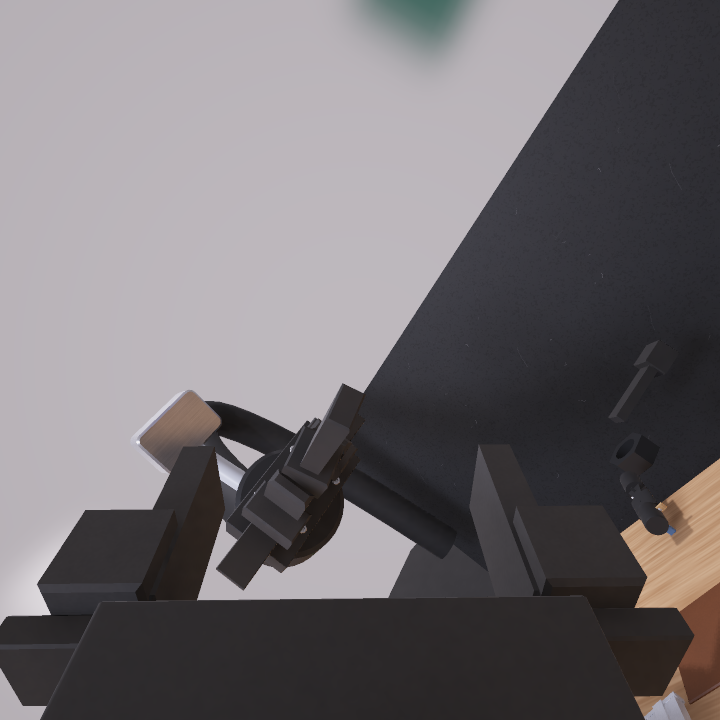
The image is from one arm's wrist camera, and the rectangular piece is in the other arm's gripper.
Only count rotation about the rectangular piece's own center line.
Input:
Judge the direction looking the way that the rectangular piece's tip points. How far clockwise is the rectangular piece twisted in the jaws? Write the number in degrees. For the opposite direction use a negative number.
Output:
+12

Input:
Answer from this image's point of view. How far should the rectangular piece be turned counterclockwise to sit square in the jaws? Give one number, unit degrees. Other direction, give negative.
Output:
-12

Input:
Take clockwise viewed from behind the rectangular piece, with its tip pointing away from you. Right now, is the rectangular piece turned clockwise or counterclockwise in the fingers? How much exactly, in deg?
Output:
12° clockwise

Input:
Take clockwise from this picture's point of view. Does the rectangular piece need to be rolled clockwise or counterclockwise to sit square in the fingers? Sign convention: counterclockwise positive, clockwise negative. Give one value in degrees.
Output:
-12
